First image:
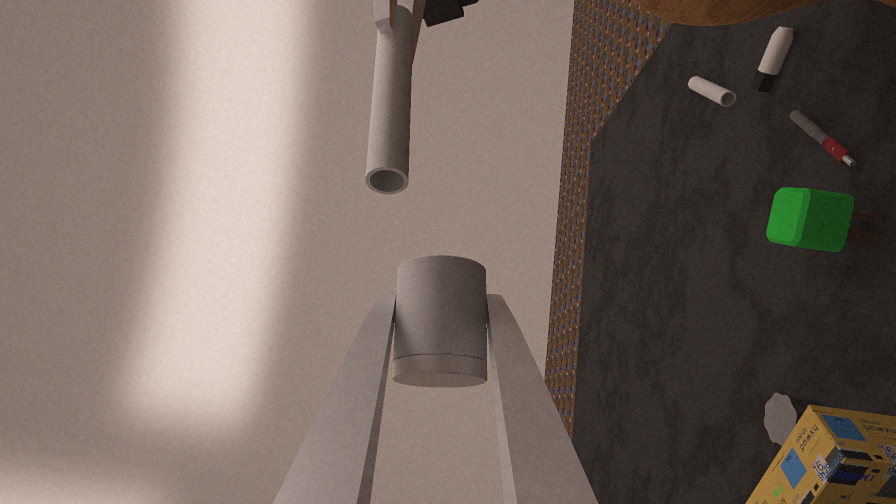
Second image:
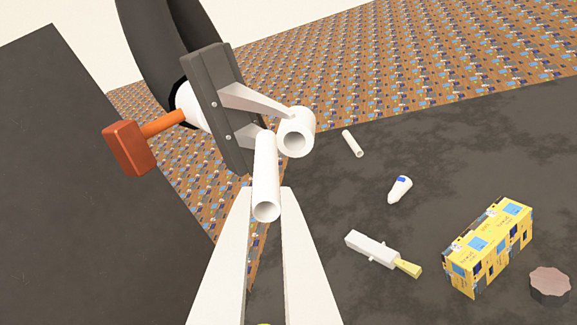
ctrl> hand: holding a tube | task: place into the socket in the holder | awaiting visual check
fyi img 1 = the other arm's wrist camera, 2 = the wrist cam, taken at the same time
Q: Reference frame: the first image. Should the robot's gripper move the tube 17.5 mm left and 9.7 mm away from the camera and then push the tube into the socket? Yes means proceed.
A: No. That move goes the wrong way. Tilt the tube's rear end 10° toward the camera, pivoting on its tip. Move the tube 17.5 mm right and 9.7 mm away from the camera. Then push it straight in.
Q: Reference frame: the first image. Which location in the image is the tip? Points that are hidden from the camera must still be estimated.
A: (386, 181)
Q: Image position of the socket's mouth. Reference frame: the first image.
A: (441, 270)
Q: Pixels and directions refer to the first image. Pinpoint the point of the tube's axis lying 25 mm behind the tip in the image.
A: (390, 120)
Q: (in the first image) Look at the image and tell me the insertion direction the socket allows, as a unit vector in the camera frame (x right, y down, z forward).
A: [-0.01, 0.93, -0.37]
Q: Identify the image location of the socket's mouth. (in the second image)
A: (294, 141)
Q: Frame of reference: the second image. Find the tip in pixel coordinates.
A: (266, 139)
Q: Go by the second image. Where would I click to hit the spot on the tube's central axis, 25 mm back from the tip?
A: (266, 157)
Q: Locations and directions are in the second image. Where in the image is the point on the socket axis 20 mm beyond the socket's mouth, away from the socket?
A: (291, 155)
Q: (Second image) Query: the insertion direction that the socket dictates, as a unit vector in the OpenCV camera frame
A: [0.11, -0.51, 0.85]
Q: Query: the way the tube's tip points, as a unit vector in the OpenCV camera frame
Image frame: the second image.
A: [-0.05, -0.45, 0.89]
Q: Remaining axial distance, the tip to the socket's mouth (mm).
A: 24.1 mm
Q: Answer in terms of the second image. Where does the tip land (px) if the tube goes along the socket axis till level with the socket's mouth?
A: (272, 123)
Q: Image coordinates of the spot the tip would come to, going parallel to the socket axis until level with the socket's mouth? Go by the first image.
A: (382, 256)
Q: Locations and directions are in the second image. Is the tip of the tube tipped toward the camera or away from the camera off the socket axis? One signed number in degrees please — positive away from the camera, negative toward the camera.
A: 7
